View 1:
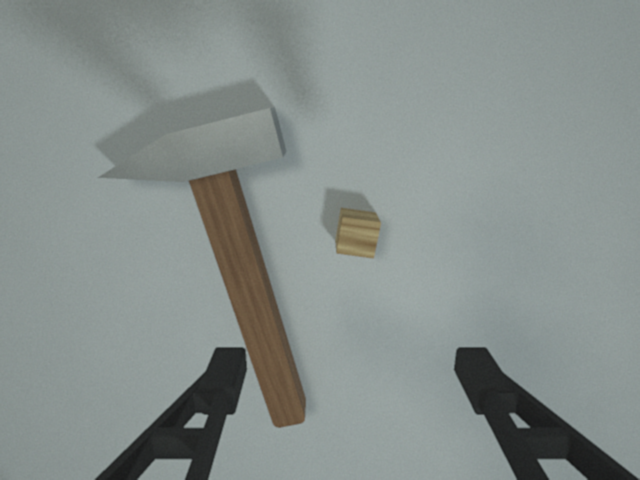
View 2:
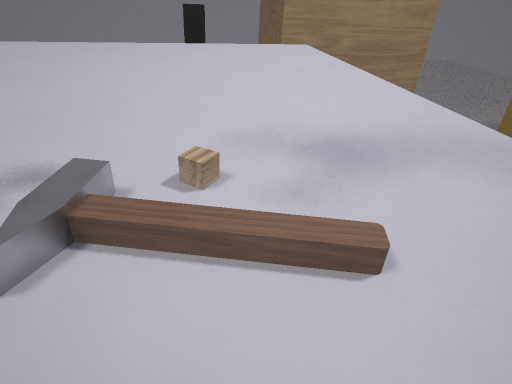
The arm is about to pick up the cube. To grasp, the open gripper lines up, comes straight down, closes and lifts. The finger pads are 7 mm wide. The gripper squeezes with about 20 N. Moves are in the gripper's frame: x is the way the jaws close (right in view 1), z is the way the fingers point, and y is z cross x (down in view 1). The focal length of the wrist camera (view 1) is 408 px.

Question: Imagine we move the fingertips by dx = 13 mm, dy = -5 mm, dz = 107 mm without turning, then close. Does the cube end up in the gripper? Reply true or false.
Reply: false

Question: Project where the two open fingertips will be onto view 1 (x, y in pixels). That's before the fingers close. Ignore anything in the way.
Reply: [300, 239] and [419, 239]

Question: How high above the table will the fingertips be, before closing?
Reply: 27 mm
